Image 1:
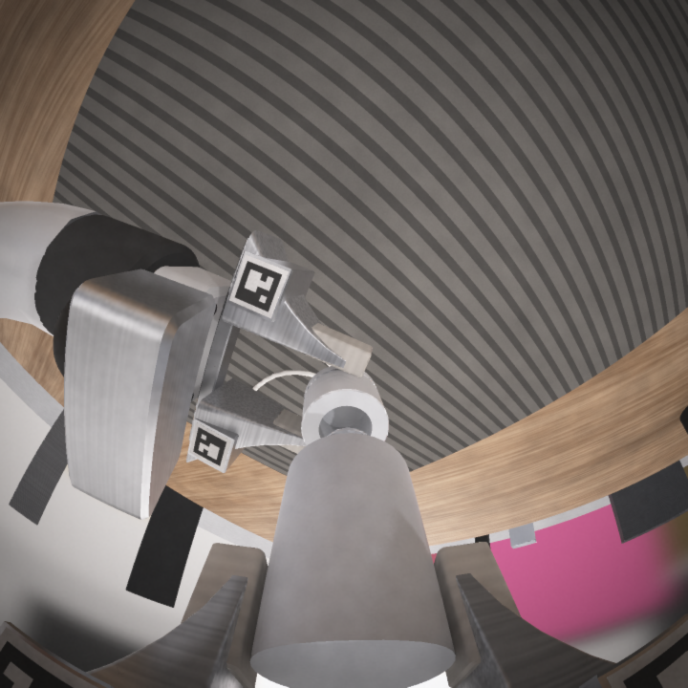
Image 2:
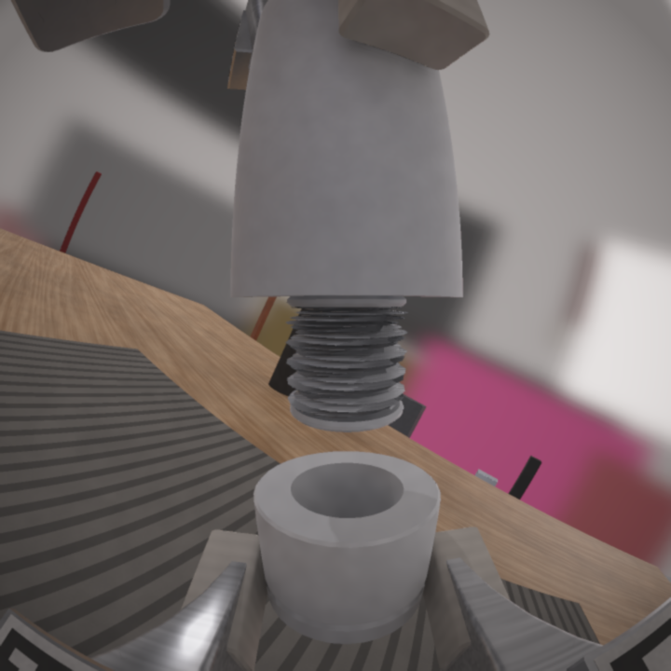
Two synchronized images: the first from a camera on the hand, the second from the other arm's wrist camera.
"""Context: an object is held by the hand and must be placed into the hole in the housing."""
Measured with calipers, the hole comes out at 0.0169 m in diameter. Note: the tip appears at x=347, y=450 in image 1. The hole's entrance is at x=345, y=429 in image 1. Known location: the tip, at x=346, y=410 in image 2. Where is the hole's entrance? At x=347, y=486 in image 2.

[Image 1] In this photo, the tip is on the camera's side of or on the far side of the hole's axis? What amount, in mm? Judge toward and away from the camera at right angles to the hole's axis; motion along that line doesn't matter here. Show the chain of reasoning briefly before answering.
Image 1: tip at x=347, y=450, hole at x=345, y=429
Image 2: tip at x=346, y=410, hole at x=347, y=486
Let g be the gap along the axis, d the offset away from image 1's camera, and s the offset to the right in image 1
s ≈ -0.3 mm
In image 1 it looks 6.0 mm out along the axis: 0.52 g + 0.86 d = 6.0
In image 2 it looks 10.4 mm out along the axis: 0.87 g + 0.27 d + 0.43 s = 10.4
Solving: g = 12.2 mm, d = -0.4 mm
Answer: Camera's side, 0.4 mm
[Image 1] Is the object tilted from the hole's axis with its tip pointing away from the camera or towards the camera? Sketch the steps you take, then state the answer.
If it were straight, the object would be seen about 35° from end-on
It's seen about 33° from end-on
Its rear end leans 35 - 33 = 2° towards the camera, so its tip points away from the camera
Answer: Away
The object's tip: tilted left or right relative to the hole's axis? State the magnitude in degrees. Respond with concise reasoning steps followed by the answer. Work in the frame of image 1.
Tip at x=347, y=450
50 mm back along its center line: x=351, y=611
If it were straight, that would be at x=372, y=614
The difference has a component of 19.5 px left
At about 6.31 px/mm, that's 19.5 / 6.31 = 3.1 mm
Its rear end leans asin(3.1 / 50) = 4° that way, so its tip points right
Answer: Right, 4°
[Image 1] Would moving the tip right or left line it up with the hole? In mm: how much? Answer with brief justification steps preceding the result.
Tip at x=347, y=450, hole at x=345, y=429
Gap along the axis ≈ 12.3 mm
Pushed straight in, it lands at x=344, y=428
Its miss has a component of 0.9 px left
Scale that way ≈ 3.2 px/mm
Offset = 0.9 / 3.2 = 0.3 mm
Answer: Right, 0.3 mm
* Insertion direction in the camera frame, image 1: [-0.07, -0.27, 0.96]
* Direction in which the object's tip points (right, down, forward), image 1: [0.00, -0.24, 0.97]
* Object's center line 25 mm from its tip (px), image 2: x=346, y=224
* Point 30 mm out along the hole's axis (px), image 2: x=348, y=280
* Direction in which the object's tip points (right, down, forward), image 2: [0.00, 0.99, 0.12]
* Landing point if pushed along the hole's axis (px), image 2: x=345, y=487
